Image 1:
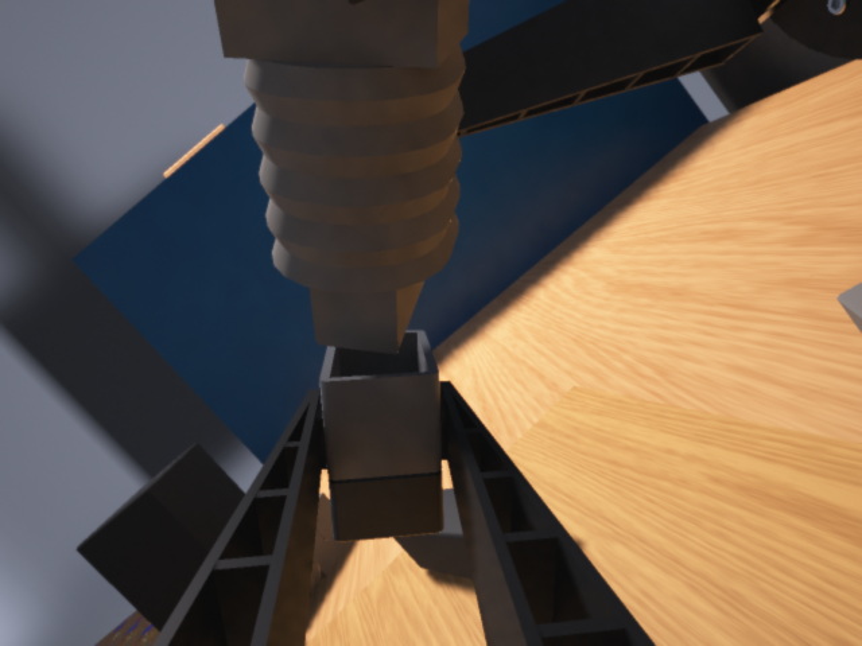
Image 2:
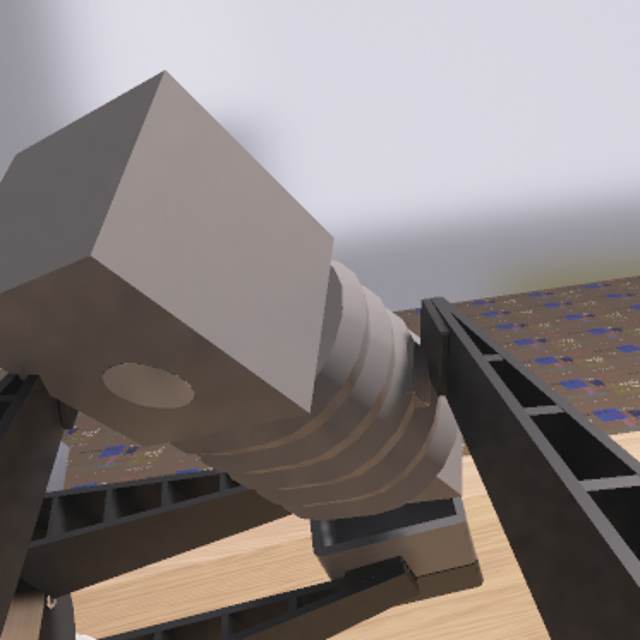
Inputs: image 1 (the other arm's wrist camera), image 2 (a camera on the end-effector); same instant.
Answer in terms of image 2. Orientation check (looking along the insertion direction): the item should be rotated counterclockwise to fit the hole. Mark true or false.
True
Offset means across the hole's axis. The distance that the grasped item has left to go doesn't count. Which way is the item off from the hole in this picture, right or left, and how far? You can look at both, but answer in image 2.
Right, 7.9 mm
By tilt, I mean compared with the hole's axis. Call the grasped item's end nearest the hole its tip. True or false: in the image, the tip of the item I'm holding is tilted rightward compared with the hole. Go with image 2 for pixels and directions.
True
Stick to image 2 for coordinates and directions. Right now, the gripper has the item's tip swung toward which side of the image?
Right
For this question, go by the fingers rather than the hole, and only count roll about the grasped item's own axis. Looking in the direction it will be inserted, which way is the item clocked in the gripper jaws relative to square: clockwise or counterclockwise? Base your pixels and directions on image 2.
Clockwise
